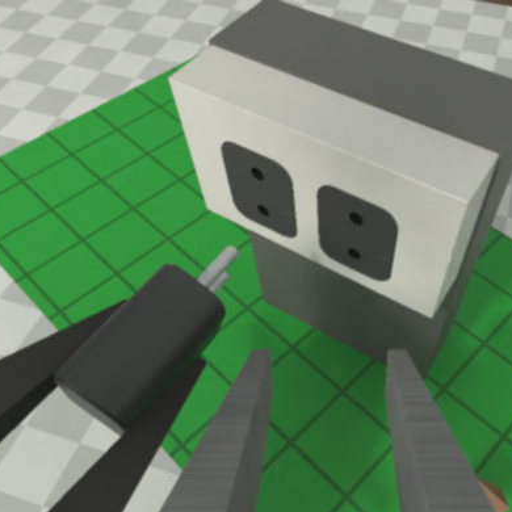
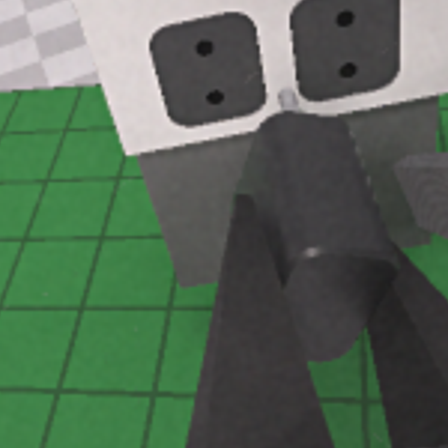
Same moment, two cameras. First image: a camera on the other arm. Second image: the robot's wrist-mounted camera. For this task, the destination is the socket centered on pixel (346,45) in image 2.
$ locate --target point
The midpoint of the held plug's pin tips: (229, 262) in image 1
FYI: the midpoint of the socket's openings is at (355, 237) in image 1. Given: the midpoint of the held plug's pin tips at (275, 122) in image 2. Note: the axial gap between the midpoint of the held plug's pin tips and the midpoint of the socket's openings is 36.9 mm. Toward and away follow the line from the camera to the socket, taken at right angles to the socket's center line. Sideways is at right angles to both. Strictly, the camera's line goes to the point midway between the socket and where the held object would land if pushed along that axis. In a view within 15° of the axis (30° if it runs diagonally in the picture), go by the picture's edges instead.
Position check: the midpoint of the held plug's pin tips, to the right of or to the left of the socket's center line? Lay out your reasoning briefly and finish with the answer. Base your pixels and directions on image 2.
Leading end at (275, 122), socket at (346, 45)
Gap along the axis ≈ 36.9 mm
Pushed straight in, it lands at (255, 43)
Its miss has a component of 85.4 px left
Scale that way ≈ 3.42 px/mm
Offset = 85.4 / 3.42 = 25.0 mm
Answer: left
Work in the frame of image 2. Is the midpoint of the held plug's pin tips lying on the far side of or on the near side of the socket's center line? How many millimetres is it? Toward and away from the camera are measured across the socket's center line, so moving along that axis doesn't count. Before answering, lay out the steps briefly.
Image 2: leading end at (275, 122), socket at (346, 45)
Image 1: leading end at (229, 262), socket at (355, 237)
Let g be the gap along the axis, d the offset away from image 2's camera, and s the offset to the right in image 2
s ≈ -25.0 mm
In image 2 it looks 11.0 mm out along the axis: 0.6 g + 0.79 d + 0.07 s = 11.0
In image 1 it looks 31.7 mm out along the axis: 0.81 g + 0.49 d - 0.31 s = 31.7
Solving: g = 36.6 mm, d = -11.7 mm
Answer: near side, 11.7 mm
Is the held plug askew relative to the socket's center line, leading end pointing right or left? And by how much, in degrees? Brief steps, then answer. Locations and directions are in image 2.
Leading end at (275, 122)
50 mm back along its center line: (313, 272)
If it were straight, that would be at (313, 272)
The difference has a component of 0.0 px left
At about 4.76 px/mm, that's 0.0 / 4.76 = 0.0 mm
Its back end leans asin(0.0 / 50) = 0° that way
Answer: 0 deg
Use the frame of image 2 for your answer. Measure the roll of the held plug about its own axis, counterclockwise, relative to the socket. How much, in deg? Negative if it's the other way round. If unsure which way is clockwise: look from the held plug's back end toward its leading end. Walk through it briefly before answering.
Across its leading end, its midline runs from (267, 121) to (283, 122)
Matched to the socket, that would run from (267, 123) to (283, 120)
So it's rolled about 23° clockwise
Answer: -23
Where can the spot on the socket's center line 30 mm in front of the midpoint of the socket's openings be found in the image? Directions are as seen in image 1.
(310, 295)
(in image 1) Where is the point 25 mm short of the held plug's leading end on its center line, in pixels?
(178, 317)
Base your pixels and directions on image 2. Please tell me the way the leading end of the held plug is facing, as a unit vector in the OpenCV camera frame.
[-0.07, -0.68, 0.73]
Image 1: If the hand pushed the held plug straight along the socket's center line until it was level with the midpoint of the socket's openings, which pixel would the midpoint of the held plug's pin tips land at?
(292, 193)
